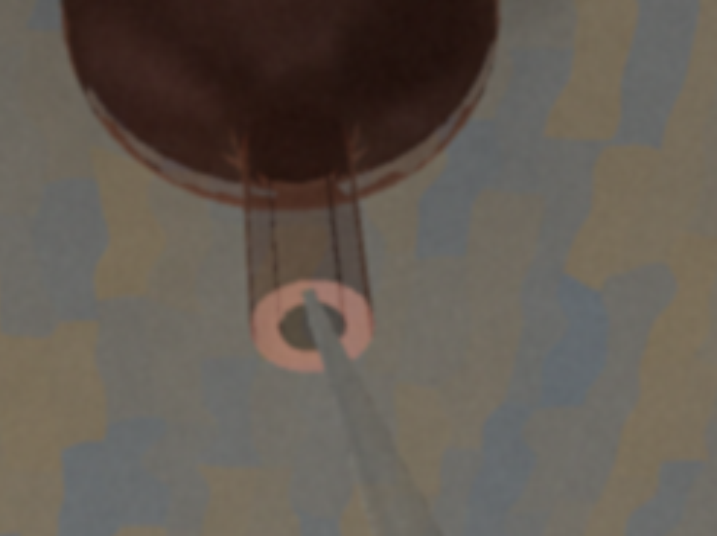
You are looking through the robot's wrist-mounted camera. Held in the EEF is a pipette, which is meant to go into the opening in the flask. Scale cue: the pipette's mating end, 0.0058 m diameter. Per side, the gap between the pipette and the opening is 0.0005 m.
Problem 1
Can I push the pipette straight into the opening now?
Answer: Not yet. Swing the pipette's rear end 14° left and 15° toward the camera, pivoting on its tip. Move the pipette 14.7 mm away from the camera. Then push it straight in.
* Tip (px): (308, 292)
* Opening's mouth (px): (312, 327)
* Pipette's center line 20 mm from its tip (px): (384, 479)
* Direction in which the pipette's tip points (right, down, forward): [-0.37, -0.83, 0.41]
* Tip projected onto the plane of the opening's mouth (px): (300, 211)
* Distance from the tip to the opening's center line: 14.7 mm
